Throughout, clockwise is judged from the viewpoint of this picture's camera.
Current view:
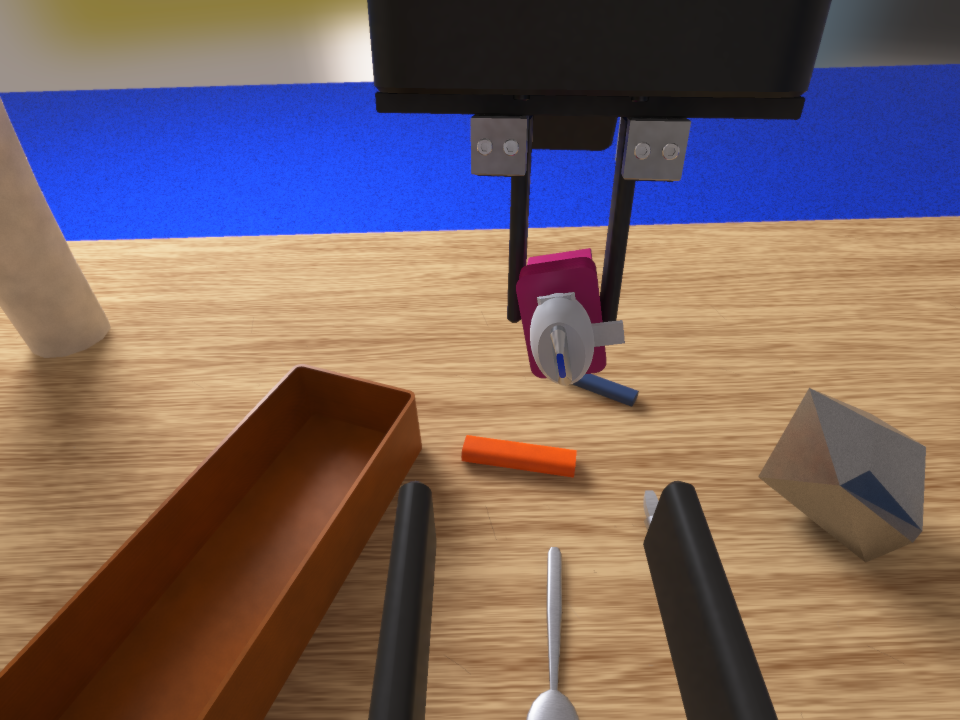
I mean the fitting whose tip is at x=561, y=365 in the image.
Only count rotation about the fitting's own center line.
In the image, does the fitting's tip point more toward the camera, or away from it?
Toward

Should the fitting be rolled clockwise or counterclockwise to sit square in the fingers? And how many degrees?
Clockwise, 12 deg

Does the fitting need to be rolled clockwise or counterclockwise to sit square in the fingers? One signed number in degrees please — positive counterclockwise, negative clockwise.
-12
